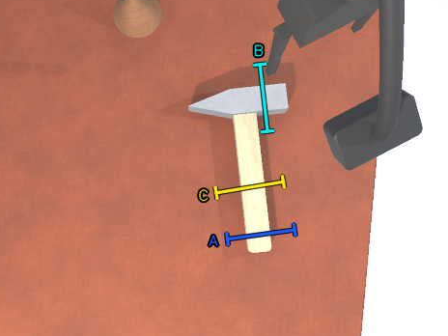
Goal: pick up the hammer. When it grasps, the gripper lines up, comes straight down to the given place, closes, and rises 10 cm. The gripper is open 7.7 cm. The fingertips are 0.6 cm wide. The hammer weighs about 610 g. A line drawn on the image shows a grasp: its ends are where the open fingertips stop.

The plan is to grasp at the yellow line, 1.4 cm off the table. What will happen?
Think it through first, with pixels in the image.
Open fingertips: [216, 192] and [283, 181]
Way in: clear.
The fingers overlap it by 0.7 cm from their tips.
Width at the pads: 2.5 cm
Once gripped, the pads press on it about 5° from head-on.
Weight: about 610 g
Center of mass: [246, 109], 8.9 cm horizontally from the middle of where it's gripped
That's more twist than the pads can resist.
Answer: It swings in the fingers, since they grip too far from its center of mass.
